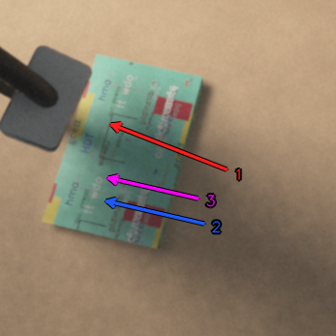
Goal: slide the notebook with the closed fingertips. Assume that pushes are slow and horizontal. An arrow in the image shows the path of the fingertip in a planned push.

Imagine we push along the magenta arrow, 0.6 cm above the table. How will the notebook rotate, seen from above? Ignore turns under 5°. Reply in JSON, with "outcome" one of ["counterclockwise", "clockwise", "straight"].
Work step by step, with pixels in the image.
The push goes from [197, 198] to [109, 178].
In the image, it goes mostly left.
The center of mass is at [127, 147].
The push's line passes below the center of mass.
Pushing left, below the center of mass, turns it clockwise.
Answer: {"outcome": "clockwise"}
